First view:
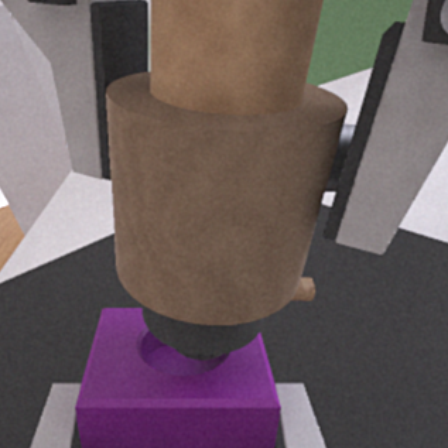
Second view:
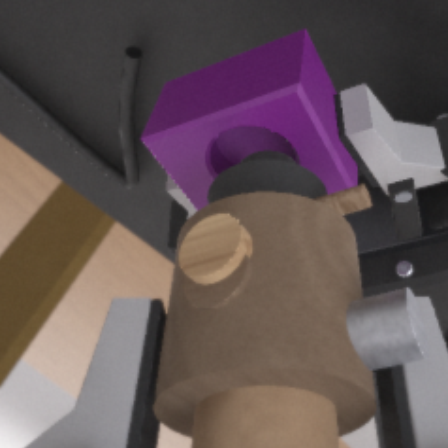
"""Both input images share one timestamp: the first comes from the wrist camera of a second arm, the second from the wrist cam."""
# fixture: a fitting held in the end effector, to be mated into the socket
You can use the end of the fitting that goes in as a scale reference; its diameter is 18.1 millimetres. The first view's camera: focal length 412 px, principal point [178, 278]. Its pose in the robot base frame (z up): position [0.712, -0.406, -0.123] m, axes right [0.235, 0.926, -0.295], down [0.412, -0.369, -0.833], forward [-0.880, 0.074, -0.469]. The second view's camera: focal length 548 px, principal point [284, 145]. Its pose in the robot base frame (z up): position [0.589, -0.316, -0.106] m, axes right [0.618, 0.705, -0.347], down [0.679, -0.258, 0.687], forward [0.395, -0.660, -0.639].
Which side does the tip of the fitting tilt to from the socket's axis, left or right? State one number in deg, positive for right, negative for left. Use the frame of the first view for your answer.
-3
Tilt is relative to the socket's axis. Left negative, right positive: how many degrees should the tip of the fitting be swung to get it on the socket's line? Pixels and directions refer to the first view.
3°
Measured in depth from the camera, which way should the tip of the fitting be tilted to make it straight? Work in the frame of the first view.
Toward the camera
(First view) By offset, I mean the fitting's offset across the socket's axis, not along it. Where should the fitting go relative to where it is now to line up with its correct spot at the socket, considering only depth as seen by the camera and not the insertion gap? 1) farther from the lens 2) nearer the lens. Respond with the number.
1
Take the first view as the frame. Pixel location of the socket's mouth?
[183, 342]
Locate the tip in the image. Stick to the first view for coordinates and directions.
[199, 337]
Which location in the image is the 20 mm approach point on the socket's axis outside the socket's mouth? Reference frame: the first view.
[184, 264]
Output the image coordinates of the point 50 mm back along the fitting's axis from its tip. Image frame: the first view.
[225, 96]
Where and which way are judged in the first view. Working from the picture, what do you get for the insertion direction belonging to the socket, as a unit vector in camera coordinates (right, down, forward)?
[0.00, 0.87, 0.50]
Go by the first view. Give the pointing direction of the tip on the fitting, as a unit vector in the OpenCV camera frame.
[-0.04, 0.80, 0.60]
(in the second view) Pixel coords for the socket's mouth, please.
[252, 163]
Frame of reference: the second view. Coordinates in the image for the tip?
[268, 171]
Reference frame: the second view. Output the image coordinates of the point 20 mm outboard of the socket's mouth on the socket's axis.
[239, 231]
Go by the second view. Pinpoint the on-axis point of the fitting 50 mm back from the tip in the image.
[265, 410]
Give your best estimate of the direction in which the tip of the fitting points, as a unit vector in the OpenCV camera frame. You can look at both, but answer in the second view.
[-0.01, -0.71, 0.70]
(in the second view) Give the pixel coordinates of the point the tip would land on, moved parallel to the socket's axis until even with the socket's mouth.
[269, 163]
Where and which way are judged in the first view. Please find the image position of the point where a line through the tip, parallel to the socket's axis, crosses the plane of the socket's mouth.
[199, 346]
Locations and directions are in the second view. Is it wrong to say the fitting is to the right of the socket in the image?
No
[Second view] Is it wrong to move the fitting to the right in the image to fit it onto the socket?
Yes
